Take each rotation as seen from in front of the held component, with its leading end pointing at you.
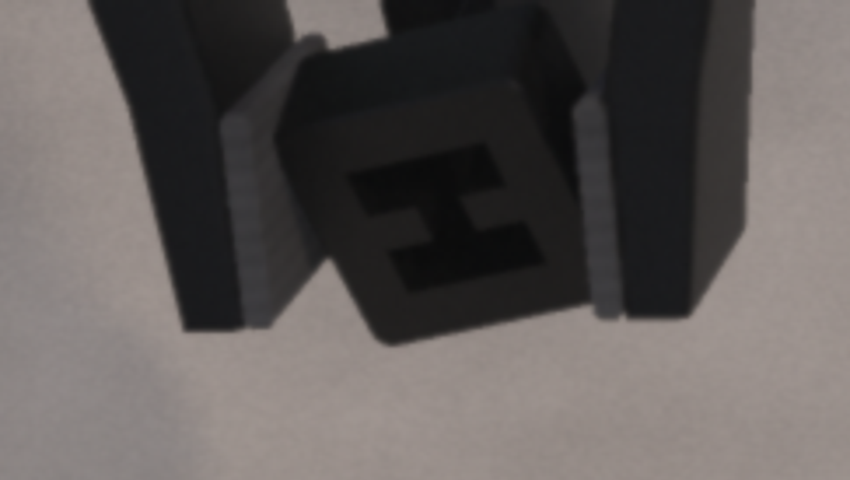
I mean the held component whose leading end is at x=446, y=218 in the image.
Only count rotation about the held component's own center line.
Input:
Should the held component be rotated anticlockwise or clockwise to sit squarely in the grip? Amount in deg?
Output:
13.9 degrees clockwise
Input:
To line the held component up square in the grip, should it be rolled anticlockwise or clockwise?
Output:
clockwise
